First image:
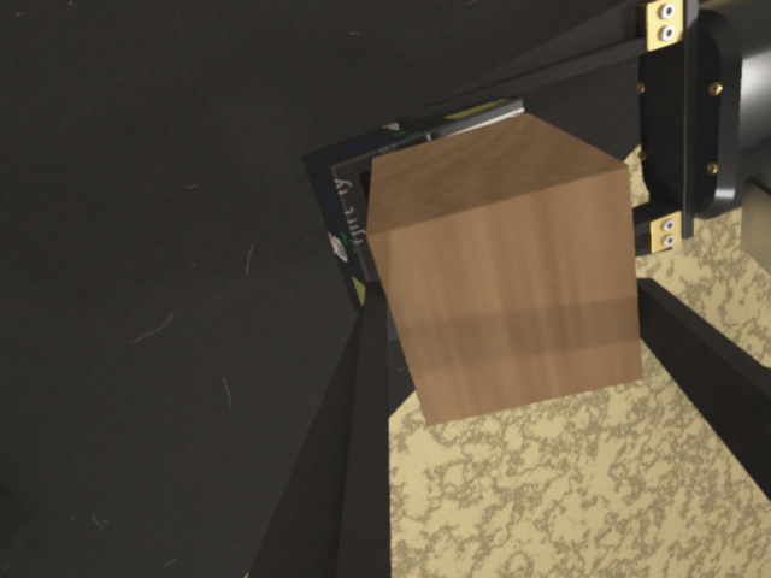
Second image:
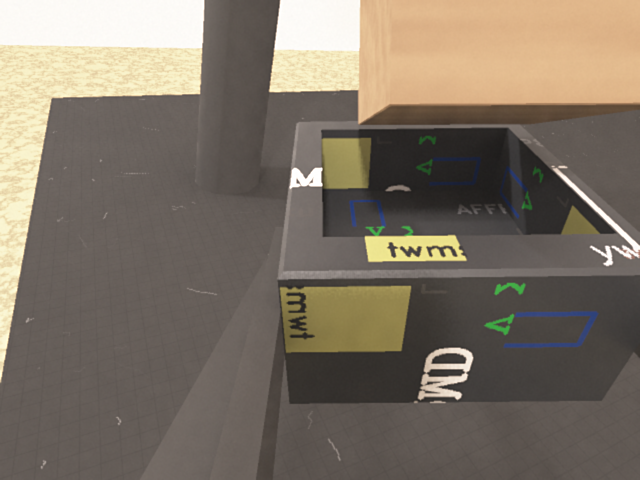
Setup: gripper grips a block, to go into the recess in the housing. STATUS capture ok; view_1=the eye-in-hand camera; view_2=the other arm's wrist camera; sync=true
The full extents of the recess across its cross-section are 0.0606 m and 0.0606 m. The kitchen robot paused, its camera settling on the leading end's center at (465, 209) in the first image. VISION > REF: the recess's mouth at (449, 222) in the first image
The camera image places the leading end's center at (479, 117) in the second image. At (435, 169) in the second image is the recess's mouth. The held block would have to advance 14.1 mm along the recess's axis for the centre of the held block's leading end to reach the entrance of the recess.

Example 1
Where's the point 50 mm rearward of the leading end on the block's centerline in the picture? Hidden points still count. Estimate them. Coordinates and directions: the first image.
(492, 265)
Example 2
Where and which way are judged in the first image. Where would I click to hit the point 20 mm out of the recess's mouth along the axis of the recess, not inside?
(477, 234)
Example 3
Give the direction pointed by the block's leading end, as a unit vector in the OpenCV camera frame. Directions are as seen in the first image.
[0.00, -0.45, 0.89]
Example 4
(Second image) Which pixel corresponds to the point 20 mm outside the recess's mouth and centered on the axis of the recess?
(448, 93)
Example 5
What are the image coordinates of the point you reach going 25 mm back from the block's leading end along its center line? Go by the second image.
(486, 5)
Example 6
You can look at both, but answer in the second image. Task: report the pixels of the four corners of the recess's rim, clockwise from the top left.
(321, 129), (507, 127), (617, 233), (322, 237)
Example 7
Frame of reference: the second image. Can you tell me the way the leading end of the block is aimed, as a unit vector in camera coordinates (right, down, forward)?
[0.01, 0.98, 0.21]
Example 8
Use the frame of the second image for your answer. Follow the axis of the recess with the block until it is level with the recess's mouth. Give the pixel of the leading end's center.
(467, 169)
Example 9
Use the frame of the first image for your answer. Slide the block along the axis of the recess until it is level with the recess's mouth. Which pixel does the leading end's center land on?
(445, 202)
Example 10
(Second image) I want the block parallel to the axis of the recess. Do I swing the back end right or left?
Right
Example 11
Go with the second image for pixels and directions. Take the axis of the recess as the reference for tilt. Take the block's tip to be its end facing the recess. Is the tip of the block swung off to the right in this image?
Yes.
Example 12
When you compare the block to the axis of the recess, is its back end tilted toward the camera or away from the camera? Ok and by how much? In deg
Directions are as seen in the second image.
Away, 23 deg
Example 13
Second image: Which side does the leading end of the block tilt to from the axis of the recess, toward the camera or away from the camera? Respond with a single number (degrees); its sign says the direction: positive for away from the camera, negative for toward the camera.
-23
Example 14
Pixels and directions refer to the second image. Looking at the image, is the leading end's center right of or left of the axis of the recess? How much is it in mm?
Right, 8 mm
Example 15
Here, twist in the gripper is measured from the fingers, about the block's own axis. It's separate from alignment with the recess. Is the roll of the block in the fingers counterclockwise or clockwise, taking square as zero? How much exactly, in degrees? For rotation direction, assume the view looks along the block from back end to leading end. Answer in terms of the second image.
Counterclockwise, 15 deg
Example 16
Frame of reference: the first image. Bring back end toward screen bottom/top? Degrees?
Toward screen top, 14°
